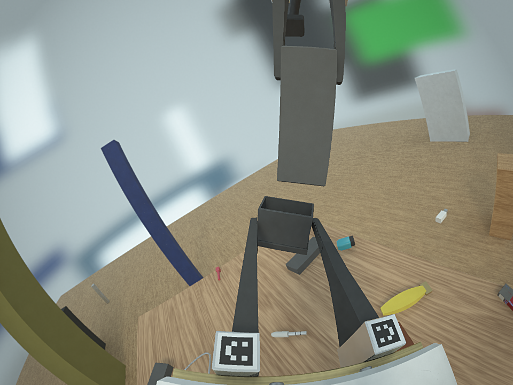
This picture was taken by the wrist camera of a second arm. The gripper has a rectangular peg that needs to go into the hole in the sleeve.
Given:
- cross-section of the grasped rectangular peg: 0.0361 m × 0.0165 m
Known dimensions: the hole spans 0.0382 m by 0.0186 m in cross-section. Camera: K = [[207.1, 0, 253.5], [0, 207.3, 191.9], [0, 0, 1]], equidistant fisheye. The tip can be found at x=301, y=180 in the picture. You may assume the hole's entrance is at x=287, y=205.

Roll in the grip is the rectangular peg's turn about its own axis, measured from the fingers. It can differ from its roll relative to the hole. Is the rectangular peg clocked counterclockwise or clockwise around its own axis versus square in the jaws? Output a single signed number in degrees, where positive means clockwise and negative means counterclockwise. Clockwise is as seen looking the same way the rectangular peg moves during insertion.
-1
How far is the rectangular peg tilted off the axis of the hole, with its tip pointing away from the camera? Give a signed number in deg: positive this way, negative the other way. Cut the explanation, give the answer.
0
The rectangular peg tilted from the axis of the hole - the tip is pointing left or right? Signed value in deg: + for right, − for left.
2
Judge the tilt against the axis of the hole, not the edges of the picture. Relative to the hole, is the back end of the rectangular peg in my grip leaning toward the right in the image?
No
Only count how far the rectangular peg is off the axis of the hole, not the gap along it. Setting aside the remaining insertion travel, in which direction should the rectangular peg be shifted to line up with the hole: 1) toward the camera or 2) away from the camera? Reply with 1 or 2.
1
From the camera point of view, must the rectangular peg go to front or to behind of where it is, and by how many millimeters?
To front, 8.4 mm
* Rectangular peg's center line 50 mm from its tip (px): x=306, y=114
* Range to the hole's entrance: 16.1 cm
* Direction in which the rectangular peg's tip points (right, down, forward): [0.00, 0.89, 0.45]
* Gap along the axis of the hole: 19.3 mm
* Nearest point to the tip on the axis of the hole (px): x=290, y=183
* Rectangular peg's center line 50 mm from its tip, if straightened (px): x=308, y=114
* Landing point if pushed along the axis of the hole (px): x=298, y=202
